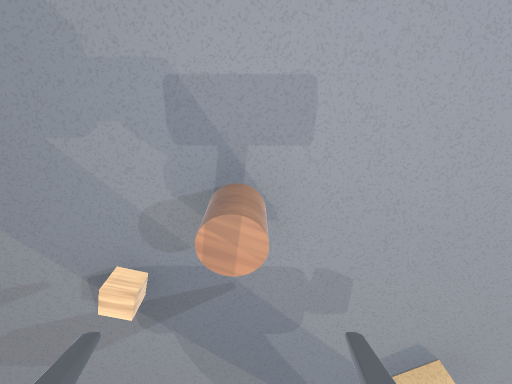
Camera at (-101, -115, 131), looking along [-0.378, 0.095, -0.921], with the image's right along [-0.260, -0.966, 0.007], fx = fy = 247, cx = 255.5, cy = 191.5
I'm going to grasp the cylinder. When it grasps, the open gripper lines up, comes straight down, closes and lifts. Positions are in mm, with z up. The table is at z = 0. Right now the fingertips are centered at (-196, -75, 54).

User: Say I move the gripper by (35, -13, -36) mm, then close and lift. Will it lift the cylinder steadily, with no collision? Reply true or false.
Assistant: true
